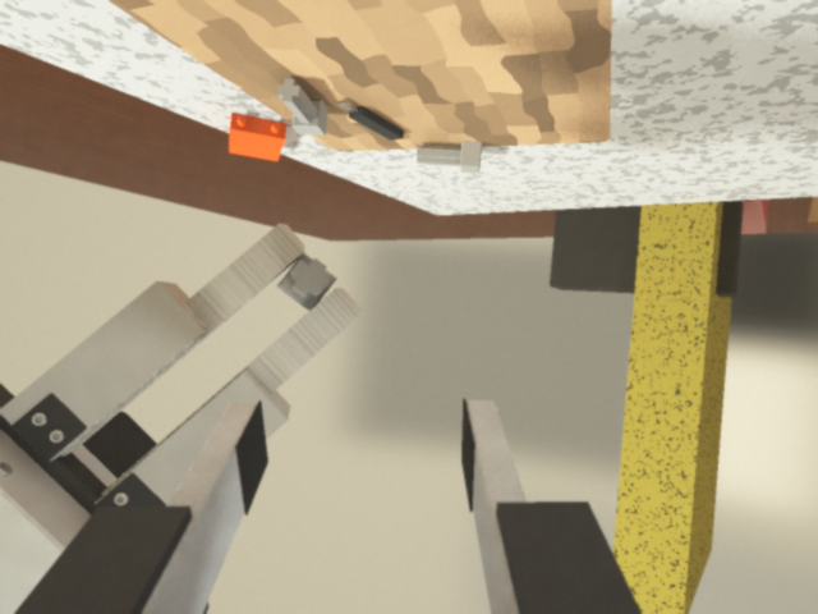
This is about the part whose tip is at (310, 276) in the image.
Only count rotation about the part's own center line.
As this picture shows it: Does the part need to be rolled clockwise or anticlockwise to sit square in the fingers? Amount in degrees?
Clockwise, 11 degrees
